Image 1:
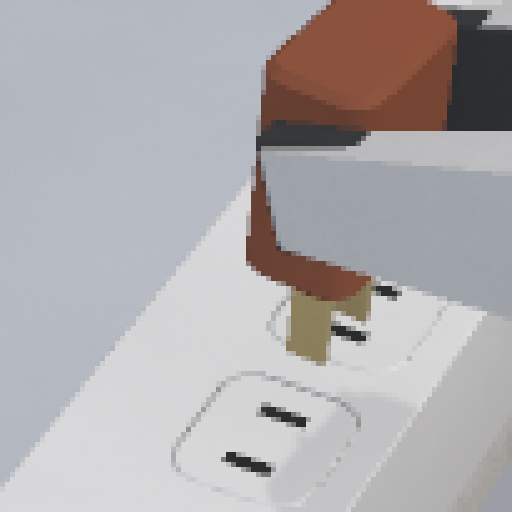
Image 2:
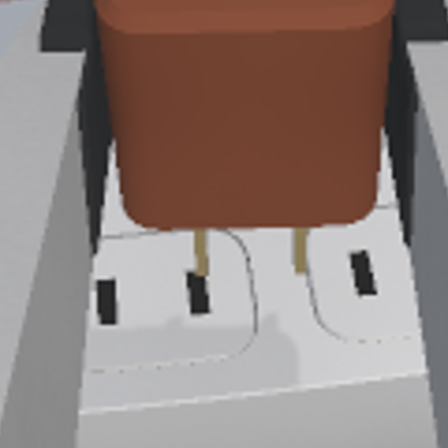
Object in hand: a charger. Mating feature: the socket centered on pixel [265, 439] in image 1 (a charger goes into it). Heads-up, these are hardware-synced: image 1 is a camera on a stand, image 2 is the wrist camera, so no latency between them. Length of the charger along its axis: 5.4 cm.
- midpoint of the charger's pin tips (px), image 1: x=327, y=336
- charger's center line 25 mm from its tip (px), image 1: x=344, y=201
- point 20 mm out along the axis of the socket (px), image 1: x=277, y=333
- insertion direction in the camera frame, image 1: [-0.15, 0.81, 0.56]
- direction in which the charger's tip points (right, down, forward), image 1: [-0.15, 0.81, 0.56]
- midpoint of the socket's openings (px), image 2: x=152, y=297
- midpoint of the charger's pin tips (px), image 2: x=250, y=257
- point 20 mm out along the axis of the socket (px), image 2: x=142, y=211
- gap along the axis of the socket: 11 mm
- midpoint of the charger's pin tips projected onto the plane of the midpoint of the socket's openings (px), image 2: x=251, y=304
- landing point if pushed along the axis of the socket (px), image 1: x=320, y=395
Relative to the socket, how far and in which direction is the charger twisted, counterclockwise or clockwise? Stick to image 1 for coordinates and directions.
It's twisted 6° clockwise.
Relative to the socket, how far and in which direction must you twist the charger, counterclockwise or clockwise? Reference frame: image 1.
Twist it 6° counterclockwise.
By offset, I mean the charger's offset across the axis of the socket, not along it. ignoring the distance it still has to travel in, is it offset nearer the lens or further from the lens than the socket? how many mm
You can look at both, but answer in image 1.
further from the lens, 12 mm
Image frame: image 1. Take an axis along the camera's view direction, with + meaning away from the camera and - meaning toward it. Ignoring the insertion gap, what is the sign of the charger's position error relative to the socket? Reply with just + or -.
+
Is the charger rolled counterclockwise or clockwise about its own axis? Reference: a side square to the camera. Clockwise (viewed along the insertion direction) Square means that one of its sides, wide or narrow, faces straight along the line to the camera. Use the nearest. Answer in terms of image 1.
clockwise
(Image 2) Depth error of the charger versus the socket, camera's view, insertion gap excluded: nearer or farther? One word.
nearer
